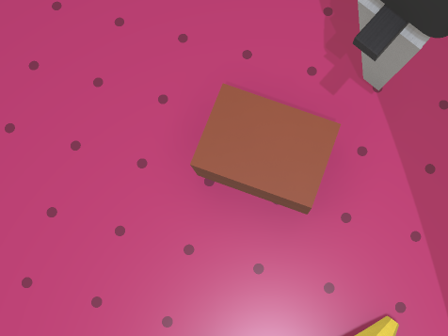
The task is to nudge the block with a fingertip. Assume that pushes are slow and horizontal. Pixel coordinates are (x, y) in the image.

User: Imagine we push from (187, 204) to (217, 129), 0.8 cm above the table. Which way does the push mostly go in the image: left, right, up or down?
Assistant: up

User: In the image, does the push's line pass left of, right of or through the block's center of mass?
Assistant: Left of it

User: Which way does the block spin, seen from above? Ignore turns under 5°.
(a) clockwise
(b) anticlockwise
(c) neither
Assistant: a
